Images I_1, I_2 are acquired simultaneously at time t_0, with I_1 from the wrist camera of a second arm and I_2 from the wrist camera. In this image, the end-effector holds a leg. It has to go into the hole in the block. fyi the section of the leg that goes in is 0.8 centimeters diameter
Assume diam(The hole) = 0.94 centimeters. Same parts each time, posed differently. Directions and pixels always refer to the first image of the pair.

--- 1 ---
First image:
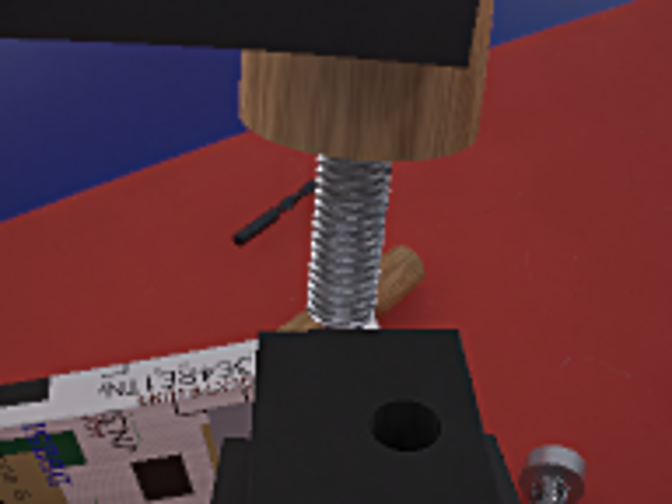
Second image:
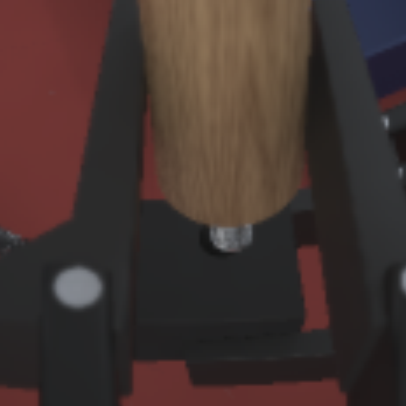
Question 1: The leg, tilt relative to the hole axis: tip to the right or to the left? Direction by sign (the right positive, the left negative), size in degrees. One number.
-3
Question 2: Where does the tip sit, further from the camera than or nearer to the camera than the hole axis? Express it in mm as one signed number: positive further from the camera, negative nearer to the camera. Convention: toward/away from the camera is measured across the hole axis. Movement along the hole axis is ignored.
-1.3
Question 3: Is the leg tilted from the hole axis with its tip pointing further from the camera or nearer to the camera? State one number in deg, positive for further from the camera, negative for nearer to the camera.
-5
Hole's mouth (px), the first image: [405, 425]

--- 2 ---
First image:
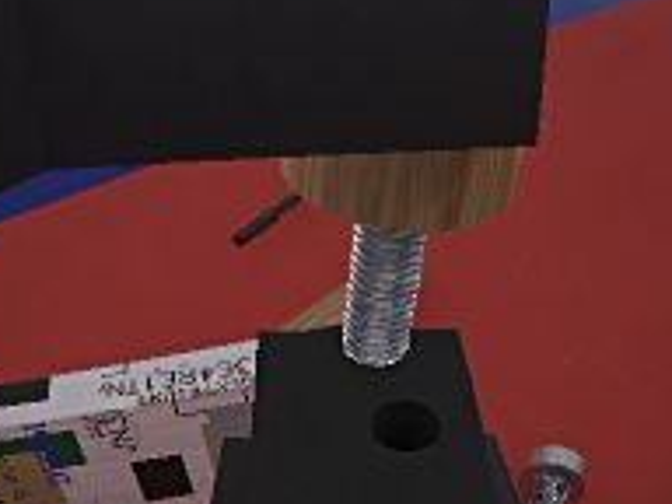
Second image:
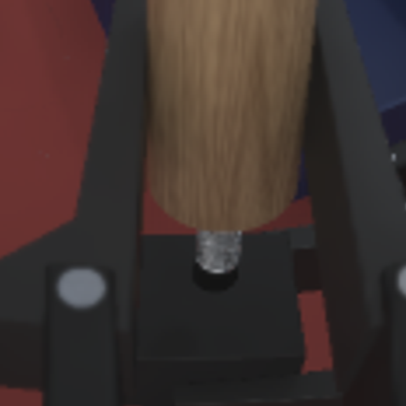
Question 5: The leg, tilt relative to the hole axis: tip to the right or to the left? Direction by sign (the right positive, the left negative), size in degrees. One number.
-3
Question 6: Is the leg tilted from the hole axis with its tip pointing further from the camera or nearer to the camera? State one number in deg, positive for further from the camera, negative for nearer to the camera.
-1
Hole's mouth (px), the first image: [405, 425]

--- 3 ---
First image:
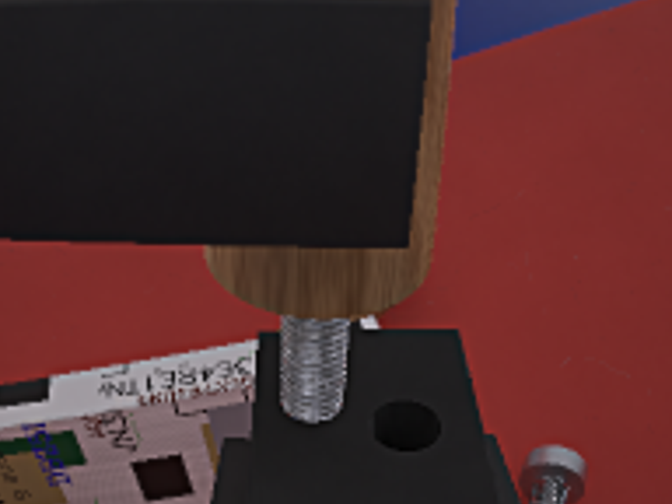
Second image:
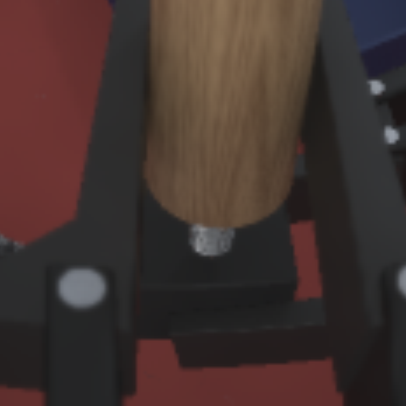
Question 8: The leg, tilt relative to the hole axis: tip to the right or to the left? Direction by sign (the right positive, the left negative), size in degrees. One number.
-1
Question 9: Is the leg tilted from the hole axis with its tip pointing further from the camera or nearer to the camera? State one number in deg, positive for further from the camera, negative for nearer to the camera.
1
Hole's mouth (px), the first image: [405, 425]

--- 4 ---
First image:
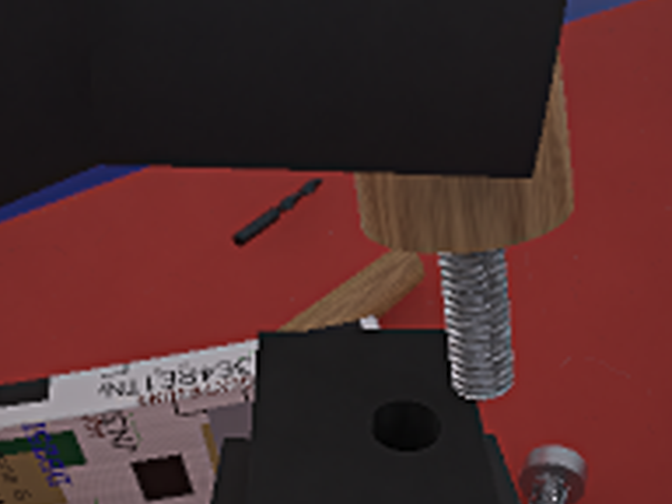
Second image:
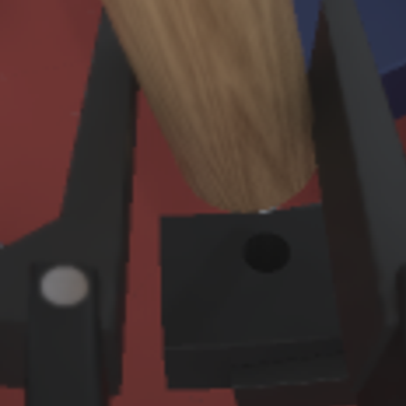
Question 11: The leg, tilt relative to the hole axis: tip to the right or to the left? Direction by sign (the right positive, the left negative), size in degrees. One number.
12
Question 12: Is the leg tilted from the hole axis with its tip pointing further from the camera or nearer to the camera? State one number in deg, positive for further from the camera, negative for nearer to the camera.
-9
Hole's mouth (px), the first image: [405, 425]

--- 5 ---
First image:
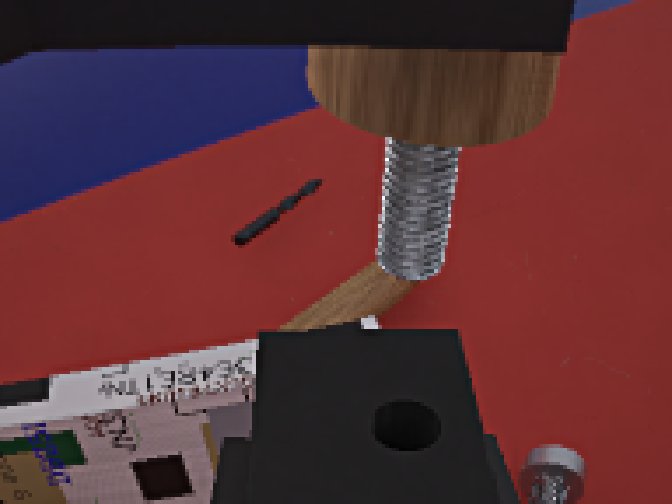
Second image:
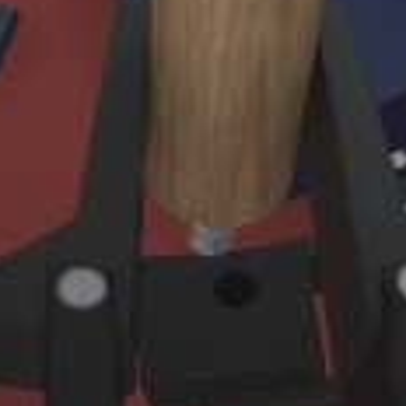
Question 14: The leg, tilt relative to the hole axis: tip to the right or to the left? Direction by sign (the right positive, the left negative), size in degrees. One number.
-2
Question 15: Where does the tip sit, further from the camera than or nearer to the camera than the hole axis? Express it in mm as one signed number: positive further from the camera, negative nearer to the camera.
3.2
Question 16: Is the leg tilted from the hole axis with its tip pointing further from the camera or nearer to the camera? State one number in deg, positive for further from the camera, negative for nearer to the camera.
7
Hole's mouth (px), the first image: [405, 425]

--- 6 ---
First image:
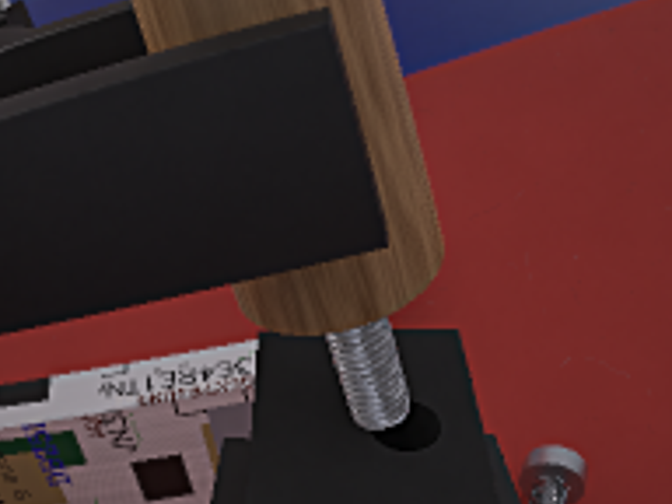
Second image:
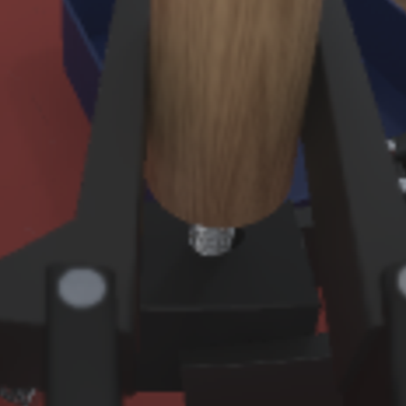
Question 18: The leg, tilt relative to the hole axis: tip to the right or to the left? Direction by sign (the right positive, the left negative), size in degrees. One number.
16
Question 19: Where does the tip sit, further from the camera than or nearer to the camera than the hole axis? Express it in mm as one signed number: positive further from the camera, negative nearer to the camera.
1.3
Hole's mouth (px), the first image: [405, 425]
